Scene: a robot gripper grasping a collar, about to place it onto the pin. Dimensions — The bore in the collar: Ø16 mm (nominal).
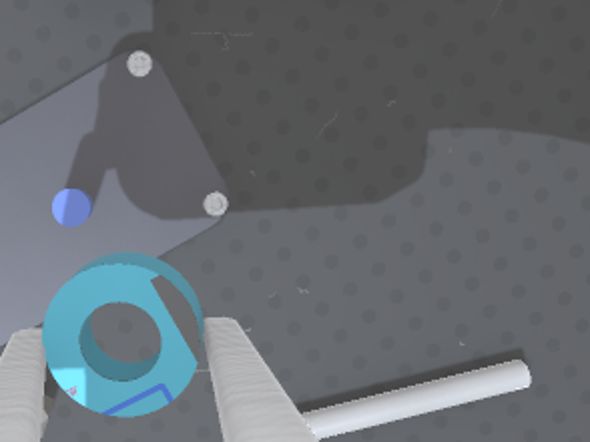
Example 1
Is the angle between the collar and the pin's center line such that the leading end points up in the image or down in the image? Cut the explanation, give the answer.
up
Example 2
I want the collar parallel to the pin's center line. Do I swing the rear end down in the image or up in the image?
up
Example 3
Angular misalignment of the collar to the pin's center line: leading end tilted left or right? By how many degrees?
9° right
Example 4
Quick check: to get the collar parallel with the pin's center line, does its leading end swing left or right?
left
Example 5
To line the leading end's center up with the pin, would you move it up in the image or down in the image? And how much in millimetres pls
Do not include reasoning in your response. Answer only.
23 mm up
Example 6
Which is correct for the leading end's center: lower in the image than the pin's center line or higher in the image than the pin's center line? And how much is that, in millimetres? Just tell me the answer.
23 mm lower
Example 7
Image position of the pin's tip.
(71, 207)
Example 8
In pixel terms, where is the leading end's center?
(128, 325)
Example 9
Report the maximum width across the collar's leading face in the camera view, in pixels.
149
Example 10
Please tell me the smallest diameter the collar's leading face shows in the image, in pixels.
142
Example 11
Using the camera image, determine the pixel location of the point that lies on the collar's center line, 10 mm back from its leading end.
(121, 339)
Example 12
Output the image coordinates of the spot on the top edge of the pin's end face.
(70, 188)
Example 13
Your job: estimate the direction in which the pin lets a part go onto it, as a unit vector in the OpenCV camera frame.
[-0.02, -0.17, 0.99]
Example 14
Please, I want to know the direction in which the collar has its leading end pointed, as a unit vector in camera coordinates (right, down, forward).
[0.14, -0.28, 0.95]
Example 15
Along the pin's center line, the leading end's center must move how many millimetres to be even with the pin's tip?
Hard to tell when looking along the axis: about 20 to 41 mm. A look from the side would help.
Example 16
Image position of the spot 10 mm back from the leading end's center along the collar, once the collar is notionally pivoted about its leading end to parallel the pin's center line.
(129, 334)
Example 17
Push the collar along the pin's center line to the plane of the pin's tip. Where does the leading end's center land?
(126, 301)
